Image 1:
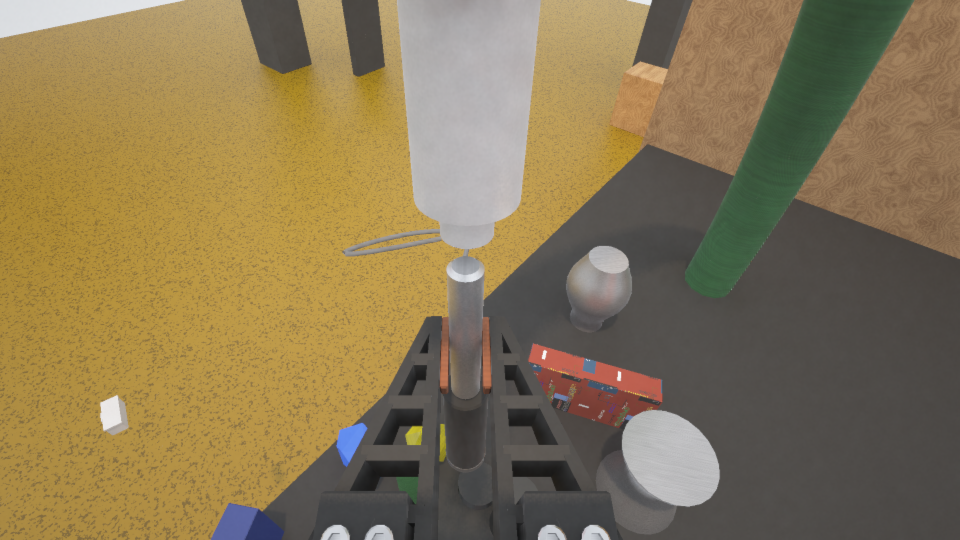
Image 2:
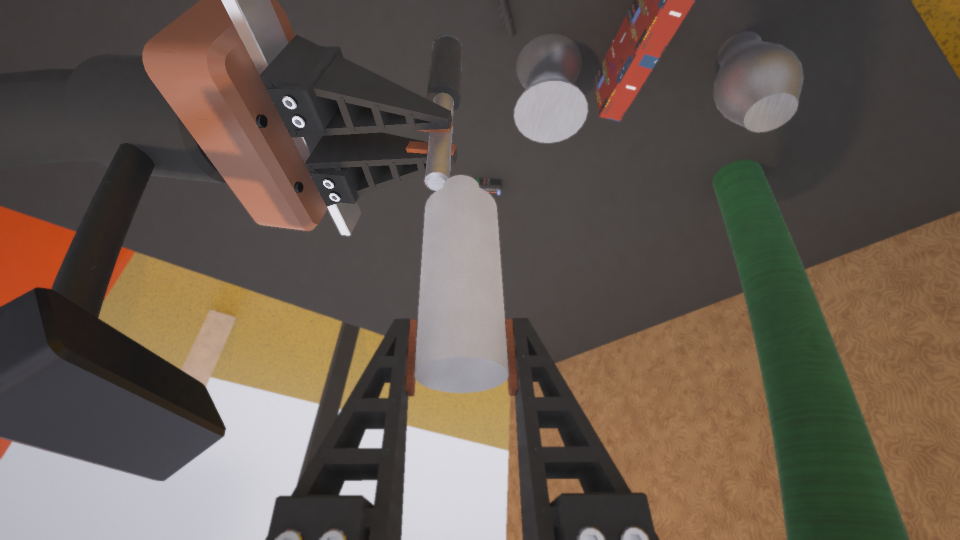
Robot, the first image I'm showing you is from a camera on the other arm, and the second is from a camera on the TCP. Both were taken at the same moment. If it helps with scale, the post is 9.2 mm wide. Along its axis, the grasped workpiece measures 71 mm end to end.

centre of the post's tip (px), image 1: (465, 265)
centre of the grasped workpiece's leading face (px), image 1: (466, 233)
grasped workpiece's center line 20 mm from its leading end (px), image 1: (467, 159)
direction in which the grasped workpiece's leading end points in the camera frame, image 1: [0.00, 0.76, 0.65]
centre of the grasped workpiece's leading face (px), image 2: (460, 188)
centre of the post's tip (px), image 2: (436, 184)
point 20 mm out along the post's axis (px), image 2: (433, 225)
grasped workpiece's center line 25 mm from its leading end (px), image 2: (461, 242)
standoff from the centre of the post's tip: 3 mm
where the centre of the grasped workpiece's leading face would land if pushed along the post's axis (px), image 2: (461, 183)
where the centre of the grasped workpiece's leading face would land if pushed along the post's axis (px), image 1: (466, 242)

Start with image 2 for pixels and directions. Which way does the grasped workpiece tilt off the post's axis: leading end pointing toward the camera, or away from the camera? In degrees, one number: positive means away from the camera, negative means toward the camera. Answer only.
0

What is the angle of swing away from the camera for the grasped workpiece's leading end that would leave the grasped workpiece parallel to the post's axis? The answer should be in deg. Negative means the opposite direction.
0

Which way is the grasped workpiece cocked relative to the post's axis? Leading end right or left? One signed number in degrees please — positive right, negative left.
-1

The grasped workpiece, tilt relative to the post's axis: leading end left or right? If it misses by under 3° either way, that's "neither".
neither

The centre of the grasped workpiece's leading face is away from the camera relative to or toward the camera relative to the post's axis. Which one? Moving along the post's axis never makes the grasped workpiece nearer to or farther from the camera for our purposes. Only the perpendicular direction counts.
toward

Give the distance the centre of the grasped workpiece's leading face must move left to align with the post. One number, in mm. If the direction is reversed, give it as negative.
9

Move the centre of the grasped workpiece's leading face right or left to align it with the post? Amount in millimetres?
left, 9 mm
